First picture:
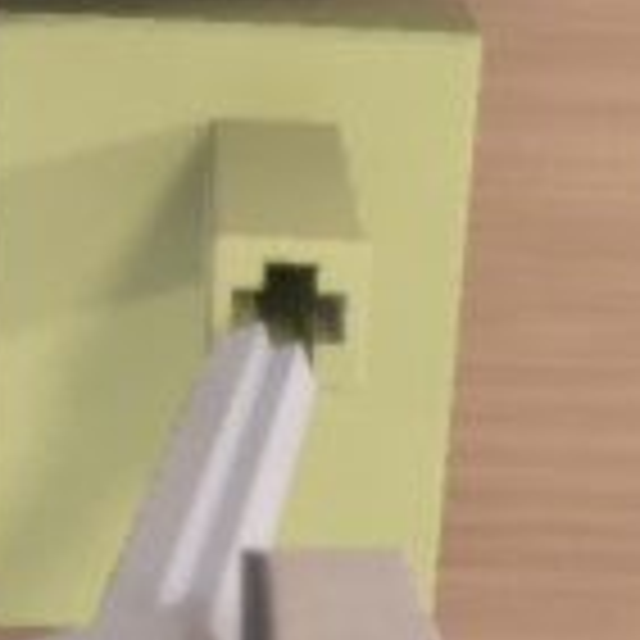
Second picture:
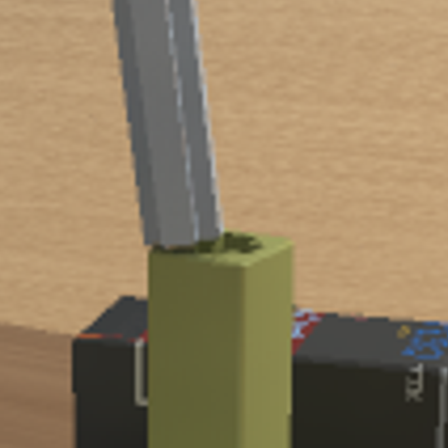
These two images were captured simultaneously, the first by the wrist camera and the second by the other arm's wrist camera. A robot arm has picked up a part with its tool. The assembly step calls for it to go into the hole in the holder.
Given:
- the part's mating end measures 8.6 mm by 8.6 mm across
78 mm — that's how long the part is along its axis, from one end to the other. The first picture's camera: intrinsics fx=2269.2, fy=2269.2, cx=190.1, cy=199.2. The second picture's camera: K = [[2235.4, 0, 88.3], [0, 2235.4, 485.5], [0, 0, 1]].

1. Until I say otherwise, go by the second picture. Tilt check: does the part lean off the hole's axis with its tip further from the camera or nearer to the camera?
Nearer
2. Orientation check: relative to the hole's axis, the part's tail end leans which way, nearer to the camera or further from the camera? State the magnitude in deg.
5 degrees further
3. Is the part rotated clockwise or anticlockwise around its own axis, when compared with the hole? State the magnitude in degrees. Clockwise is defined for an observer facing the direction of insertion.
23 degrees anticlockwise
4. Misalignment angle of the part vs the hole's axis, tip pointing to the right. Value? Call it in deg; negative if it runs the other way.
8
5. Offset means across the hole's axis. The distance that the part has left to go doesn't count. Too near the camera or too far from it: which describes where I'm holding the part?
Too near the camera.
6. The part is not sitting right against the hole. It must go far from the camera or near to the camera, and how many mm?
Far from the camera, by 3.0 mm.
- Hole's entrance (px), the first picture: (287,316)
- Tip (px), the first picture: (257,376)
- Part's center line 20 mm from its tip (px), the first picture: (222,475)
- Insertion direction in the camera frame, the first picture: [0.00, -0.29, 0.96]
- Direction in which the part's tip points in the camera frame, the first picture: [0.15, -0.28, 0.95]
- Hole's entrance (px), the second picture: (221,243)
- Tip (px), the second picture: (184,240)
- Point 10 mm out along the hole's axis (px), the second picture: (222,157)
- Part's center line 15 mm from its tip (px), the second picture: (167,107)
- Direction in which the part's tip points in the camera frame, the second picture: [0.14, 0.95, 0.28]
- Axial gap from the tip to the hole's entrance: 1.1 mm
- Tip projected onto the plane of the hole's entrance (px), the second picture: (184,250)
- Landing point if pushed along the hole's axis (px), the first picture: (257,370)
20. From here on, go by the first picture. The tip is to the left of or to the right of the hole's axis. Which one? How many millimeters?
2.8 mm left
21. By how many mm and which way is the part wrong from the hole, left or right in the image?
2.8 mm left
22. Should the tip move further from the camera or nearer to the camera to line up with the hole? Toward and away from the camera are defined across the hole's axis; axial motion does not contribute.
Nearer
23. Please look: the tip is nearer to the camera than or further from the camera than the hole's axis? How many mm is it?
4.3 mm further
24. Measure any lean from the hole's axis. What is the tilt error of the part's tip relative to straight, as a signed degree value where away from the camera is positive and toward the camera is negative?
+2°
